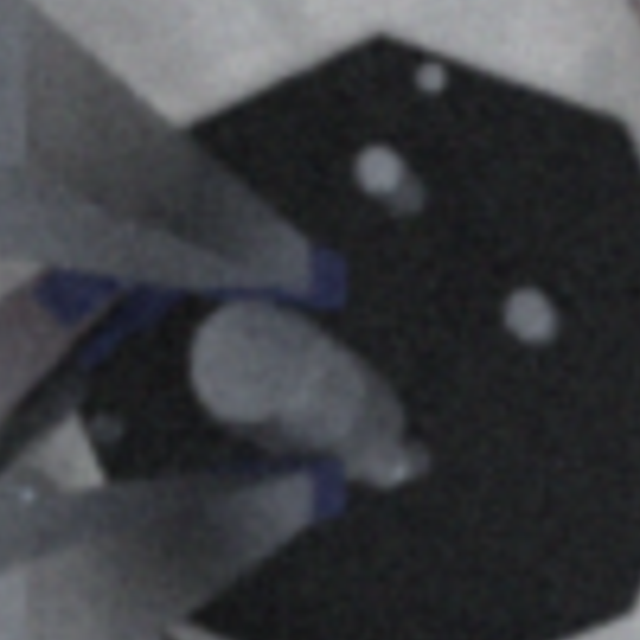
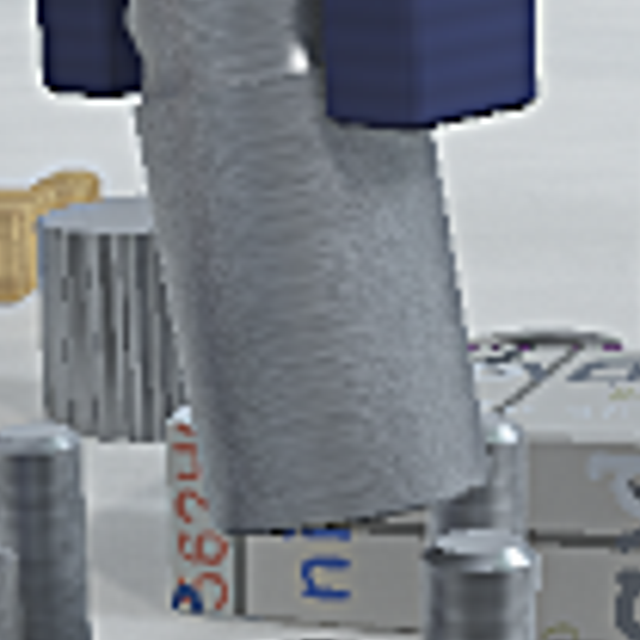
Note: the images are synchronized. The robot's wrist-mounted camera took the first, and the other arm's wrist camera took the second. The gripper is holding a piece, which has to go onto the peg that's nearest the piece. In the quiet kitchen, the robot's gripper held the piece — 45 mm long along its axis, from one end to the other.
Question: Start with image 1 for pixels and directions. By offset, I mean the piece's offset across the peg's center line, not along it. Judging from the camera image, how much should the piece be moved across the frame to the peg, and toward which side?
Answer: 5 mm toward the right
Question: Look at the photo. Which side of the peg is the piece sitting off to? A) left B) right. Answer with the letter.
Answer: A
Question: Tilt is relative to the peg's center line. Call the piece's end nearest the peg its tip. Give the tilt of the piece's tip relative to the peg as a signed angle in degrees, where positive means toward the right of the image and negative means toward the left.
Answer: +2.8°
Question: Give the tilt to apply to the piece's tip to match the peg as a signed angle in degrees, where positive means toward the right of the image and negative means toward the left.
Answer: -2.8°
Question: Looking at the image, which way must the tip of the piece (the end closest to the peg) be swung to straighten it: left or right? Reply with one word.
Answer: left
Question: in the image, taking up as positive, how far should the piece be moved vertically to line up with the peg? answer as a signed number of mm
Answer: -6 mm
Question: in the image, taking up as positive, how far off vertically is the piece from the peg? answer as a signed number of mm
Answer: +6 mm
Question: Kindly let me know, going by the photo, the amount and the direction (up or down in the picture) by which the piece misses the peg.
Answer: Up, 6 mm
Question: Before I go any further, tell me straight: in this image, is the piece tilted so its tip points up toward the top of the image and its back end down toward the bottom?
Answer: No
